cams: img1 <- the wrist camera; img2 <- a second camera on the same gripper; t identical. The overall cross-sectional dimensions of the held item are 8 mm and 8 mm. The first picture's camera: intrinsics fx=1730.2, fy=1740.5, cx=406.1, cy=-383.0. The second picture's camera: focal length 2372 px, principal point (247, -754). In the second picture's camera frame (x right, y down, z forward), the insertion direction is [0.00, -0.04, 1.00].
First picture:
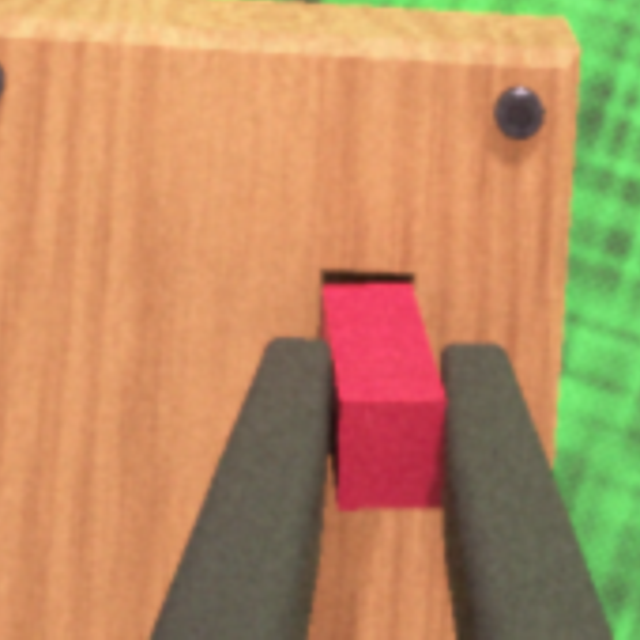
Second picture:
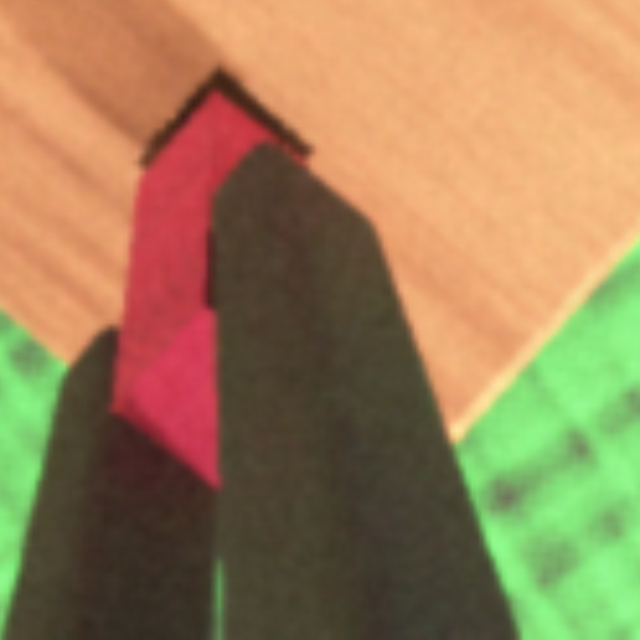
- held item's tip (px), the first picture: (366, 330)
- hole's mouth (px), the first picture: (365, 318)
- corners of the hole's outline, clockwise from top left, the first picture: (322, 270), (413, 275), (407, 366), (316, 362)
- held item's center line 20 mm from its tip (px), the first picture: (386, 429)
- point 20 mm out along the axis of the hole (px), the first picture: (366, 424)
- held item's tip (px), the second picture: (223, 173)
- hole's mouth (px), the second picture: (224, 154)
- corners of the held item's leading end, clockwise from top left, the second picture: (215, 90), (310, 165), (232, 254), (137, 180)
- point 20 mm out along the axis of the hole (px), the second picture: (222, 303)
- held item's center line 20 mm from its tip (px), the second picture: (216, 354)
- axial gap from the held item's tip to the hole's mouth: 2.6 mm
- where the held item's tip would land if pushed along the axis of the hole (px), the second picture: (223, 155)
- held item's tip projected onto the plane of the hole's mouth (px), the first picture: (366, 318)
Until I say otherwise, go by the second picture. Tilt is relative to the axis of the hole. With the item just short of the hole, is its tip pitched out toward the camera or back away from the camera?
Out toward the camera
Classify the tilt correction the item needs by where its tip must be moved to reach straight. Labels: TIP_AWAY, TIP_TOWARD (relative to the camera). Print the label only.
TIP_AWAY
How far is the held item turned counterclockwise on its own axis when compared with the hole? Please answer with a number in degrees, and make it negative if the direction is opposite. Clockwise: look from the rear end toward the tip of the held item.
+2
